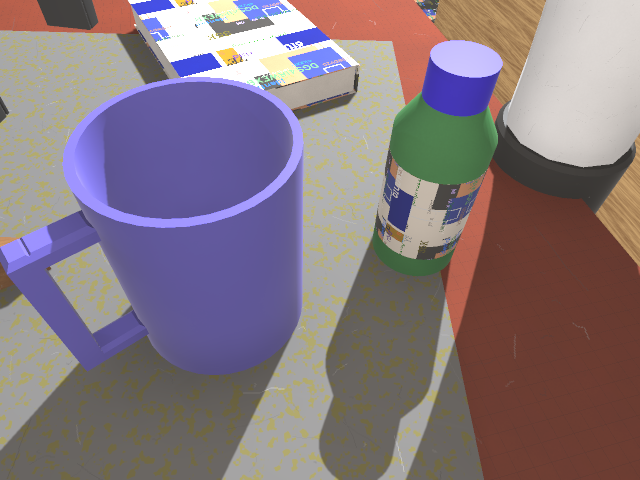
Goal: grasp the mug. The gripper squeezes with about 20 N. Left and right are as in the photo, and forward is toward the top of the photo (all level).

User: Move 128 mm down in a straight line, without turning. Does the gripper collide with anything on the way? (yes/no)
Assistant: yes
